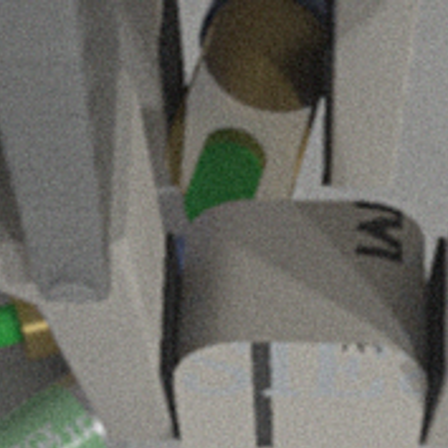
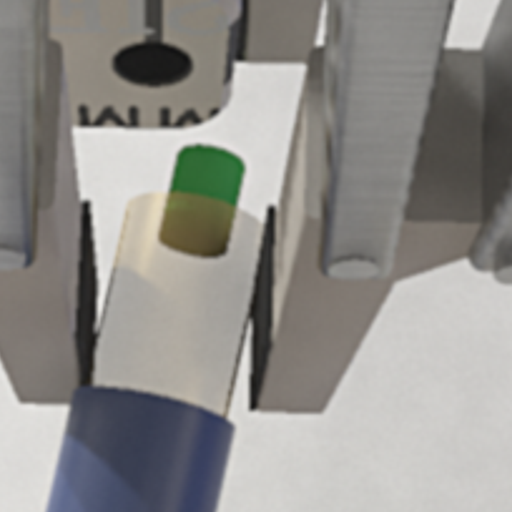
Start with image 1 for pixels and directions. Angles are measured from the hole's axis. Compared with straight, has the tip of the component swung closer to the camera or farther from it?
closer

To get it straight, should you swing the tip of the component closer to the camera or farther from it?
farther

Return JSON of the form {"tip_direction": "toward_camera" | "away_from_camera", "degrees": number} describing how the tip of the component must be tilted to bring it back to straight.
{"tip_direction": "away_from_camera", "degrees": 4.9}

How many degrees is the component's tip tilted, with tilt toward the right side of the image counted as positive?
-10.8°

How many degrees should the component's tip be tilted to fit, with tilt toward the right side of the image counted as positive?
10.8°

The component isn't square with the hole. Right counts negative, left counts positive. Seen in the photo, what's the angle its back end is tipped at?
-10.8°

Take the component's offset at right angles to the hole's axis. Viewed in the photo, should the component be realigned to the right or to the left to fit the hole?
Right

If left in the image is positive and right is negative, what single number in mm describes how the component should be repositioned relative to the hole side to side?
-8.1 mm

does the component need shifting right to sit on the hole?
yes

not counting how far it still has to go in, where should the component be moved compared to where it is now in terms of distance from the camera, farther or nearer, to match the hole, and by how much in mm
nearer, 0.9 mm

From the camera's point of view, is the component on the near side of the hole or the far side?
The far side.
